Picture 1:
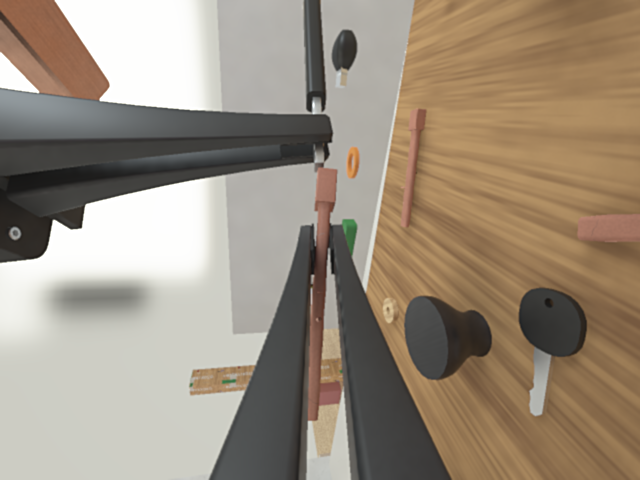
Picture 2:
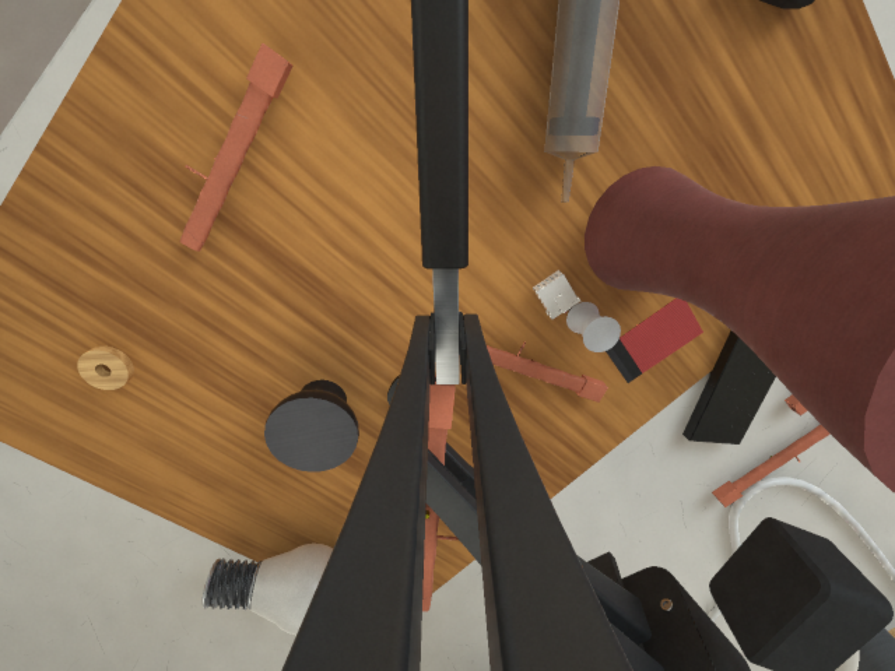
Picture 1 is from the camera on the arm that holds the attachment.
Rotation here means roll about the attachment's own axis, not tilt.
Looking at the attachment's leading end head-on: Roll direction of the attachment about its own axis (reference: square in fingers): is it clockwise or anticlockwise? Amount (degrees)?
Anticlockwise, 4.9°
